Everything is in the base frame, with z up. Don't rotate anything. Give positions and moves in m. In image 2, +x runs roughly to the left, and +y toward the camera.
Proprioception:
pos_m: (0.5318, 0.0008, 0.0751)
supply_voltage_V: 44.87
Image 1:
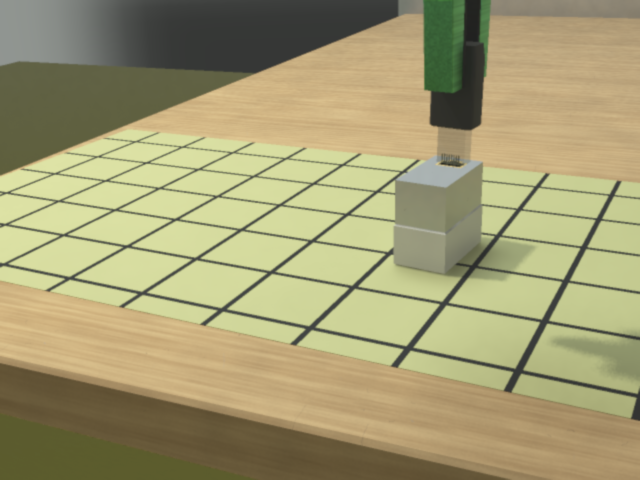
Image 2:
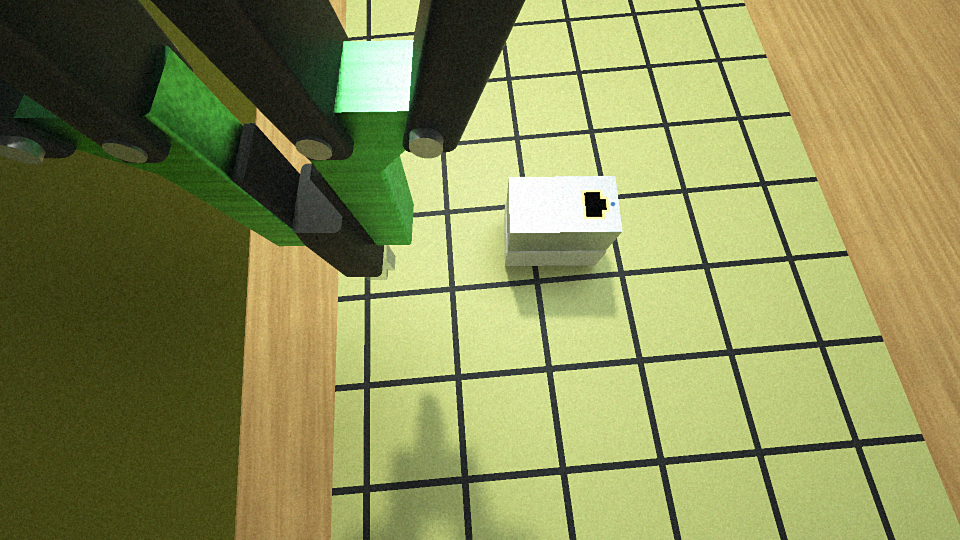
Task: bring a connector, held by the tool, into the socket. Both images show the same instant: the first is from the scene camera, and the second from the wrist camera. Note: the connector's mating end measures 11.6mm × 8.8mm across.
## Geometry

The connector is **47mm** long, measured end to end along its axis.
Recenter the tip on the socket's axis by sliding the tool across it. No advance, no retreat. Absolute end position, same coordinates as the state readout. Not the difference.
(0.4537, -0.0425, 0.0751)
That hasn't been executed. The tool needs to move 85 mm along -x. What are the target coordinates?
(0.4468, 0.0008, 0.0751)
